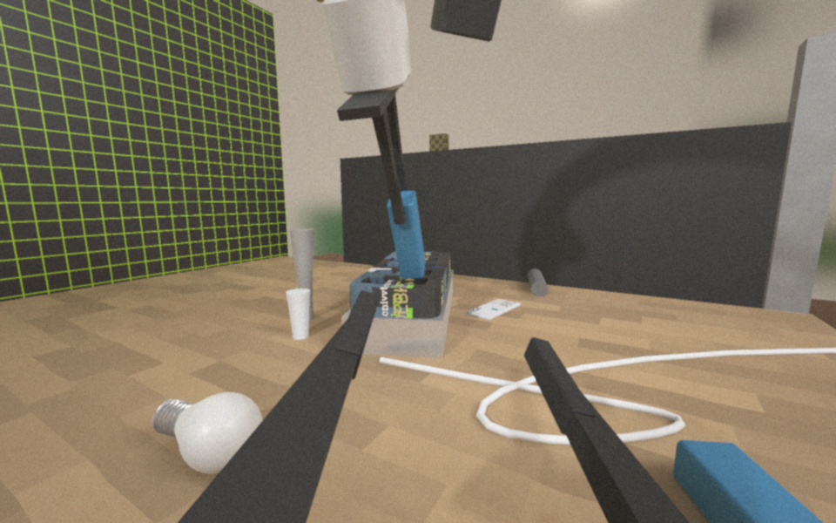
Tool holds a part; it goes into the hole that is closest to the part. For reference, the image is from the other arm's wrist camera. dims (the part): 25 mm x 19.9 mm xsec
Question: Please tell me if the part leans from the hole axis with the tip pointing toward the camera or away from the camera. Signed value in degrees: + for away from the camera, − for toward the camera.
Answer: 26
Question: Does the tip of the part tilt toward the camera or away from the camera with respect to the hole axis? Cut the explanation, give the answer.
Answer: Away
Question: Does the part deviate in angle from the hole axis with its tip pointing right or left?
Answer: Right
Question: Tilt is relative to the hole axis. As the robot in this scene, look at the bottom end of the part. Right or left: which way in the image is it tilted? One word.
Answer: right
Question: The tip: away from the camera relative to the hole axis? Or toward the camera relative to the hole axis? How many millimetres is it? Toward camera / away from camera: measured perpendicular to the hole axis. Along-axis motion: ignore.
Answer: Can't tell exactly from this view: somewhere between 5.0 mm toward and 12.0 mm away. A closer look or another angle would help.
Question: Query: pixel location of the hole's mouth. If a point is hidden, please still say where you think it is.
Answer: [414, 280]
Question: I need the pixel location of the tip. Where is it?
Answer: [413, 269]
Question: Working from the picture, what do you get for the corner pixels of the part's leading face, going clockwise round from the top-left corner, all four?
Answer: [404, 262], [424, 261], [422, 277], [401, 278]
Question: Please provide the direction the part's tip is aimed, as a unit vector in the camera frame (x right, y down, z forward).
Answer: [0.13, 0.81, 0.58]
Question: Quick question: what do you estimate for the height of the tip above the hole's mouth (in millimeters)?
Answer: 9.3 mm
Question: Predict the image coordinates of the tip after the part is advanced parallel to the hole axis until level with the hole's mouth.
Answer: [413, 280]
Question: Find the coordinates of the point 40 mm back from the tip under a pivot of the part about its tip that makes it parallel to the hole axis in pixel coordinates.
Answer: [413, 224]
